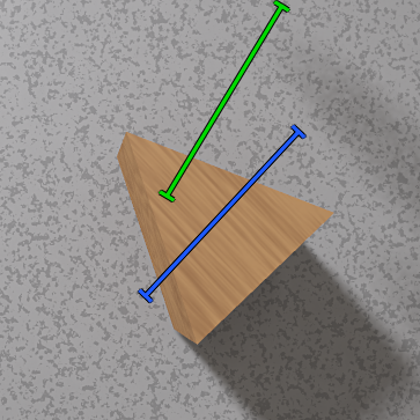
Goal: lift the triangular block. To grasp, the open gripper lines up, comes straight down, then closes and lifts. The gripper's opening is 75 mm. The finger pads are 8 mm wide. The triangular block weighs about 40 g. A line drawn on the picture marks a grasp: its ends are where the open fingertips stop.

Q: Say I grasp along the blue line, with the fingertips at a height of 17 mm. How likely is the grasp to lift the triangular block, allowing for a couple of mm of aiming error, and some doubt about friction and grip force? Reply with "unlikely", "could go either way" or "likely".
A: likely
